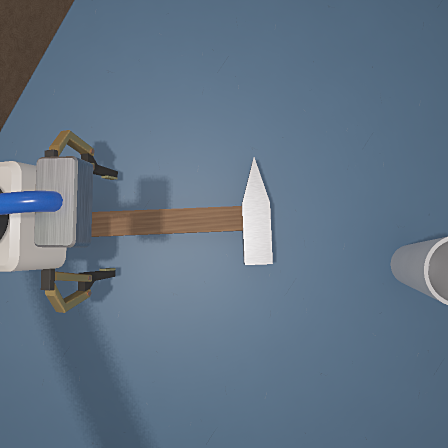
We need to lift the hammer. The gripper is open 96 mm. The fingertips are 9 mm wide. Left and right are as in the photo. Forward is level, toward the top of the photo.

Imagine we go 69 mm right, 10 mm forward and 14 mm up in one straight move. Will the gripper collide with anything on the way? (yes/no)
no
